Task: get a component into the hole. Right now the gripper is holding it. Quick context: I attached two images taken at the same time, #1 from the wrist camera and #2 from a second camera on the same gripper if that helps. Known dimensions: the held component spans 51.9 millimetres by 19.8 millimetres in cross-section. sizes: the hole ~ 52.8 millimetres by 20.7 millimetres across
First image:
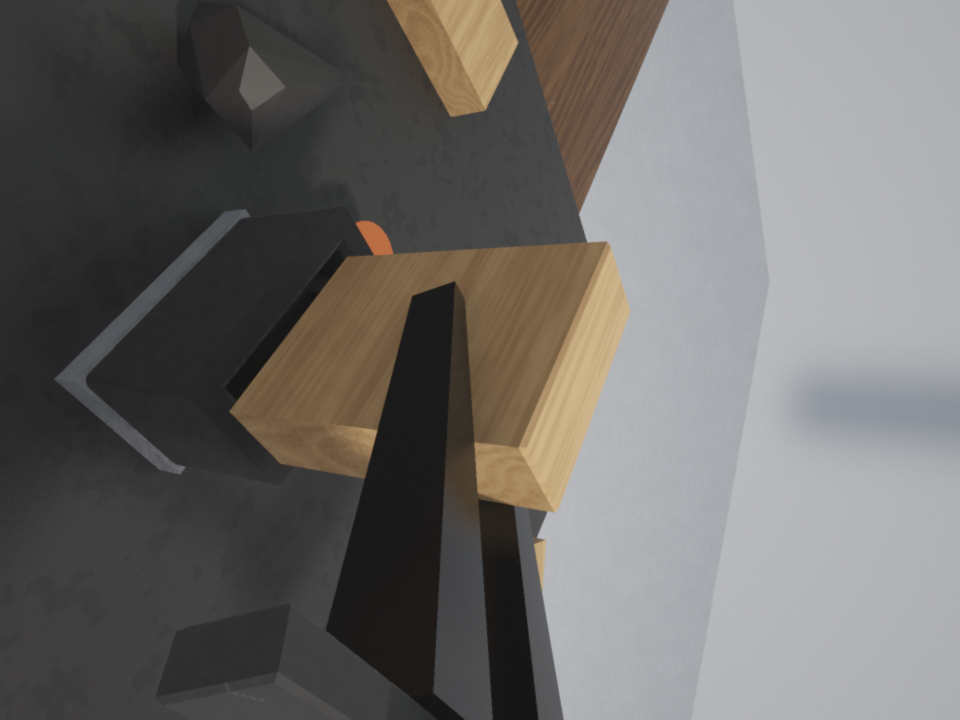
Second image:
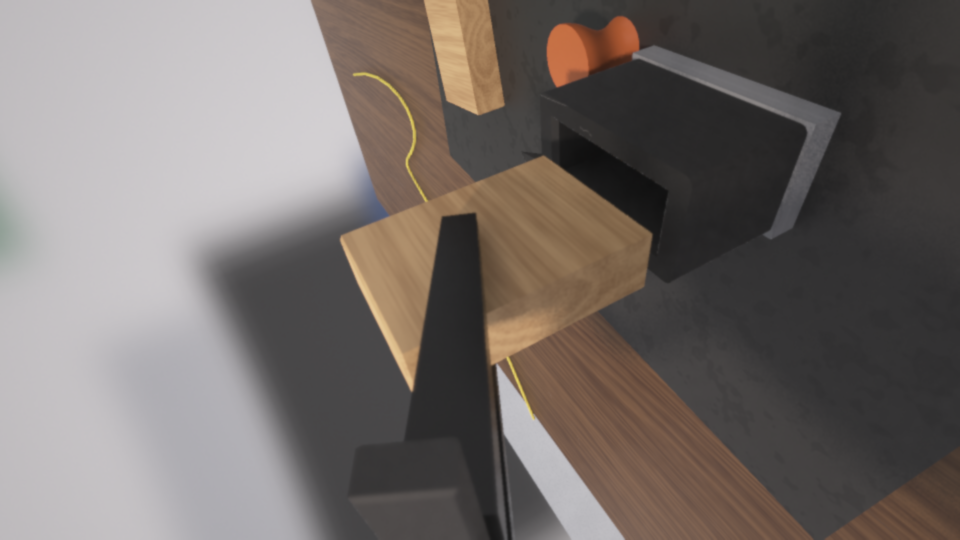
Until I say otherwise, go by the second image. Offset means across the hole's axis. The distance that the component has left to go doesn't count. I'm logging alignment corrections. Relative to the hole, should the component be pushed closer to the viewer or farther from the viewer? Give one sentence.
It should be pushed farther from the viewer.
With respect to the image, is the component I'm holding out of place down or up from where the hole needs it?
down
